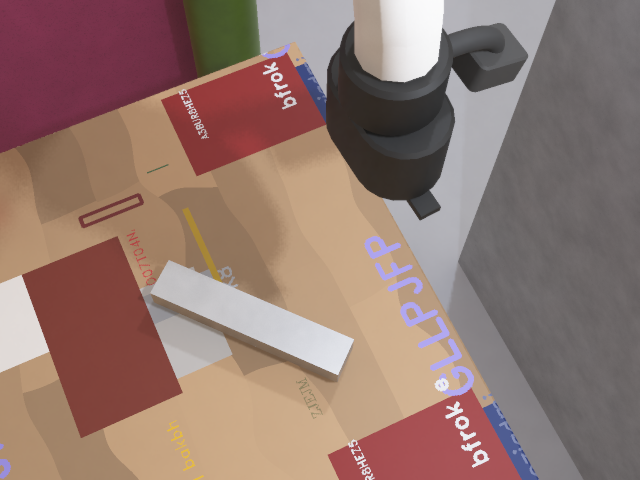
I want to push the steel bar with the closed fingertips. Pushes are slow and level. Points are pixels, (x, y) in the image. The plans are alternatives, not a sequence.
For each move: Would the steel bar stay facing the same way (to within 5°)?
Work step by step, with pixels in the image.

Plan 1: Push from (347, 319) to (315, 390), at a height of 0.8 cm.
Center of mass: (251, 320)
Looking along the push, its line passes 7.5 cm left of the center of mass.
Pushing on the left turns it clockwise.
Answer: No.

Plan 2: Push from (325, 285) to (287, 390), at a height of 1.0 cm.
Center of mass: (251, 320)
Looking along the push, its line passes 4.9 cm left of the center of mass.
Pushing on the left turns it clockwise.
Answer: No.

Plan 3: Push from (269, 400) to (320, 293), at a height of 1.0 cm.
Center of mass: (251, 320)
Looking along the push, its line passes 4.4 cm right of the center of mass.
Pushing on the right turns it counterclockwise.
Answer: No.
